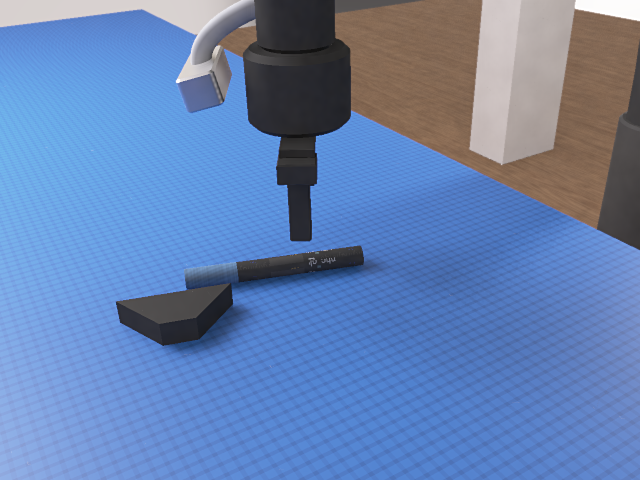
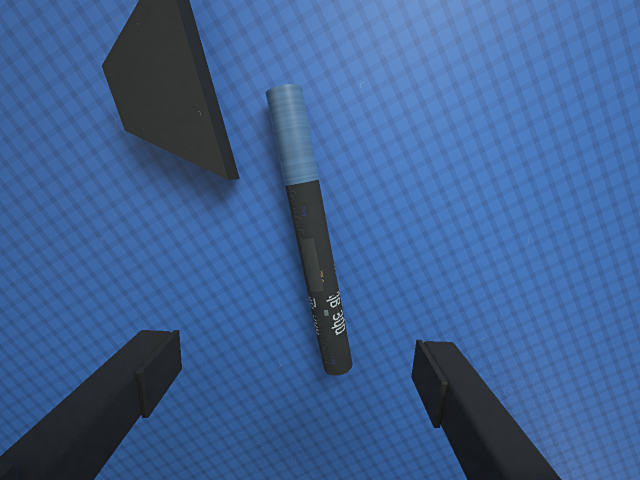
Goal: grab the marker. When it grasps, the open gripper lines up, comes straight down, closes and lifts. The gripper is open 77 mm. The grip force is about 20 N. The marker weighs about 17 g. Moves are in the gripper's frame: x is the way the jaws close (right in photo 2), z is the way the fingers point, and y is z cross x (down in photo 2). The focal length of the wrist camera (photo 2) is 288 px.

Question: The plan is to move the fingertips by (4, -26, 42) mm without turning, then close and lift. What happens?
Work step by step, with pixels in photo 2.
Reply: Open fingertips: (230, 242) and (400, 249)
Their height above the table: 19 mm
Way in: clear.
Between the pads: nothing. They close 3 mm short of it.
Answer: The fingers miss it, and close on air.

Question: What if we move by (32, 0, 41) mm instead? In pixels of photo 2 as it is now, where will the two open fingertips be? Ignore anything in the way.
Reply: (290, 299) and (453, 305)

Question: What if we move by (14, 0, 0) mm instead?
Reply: (224, 351) and (455, 359)
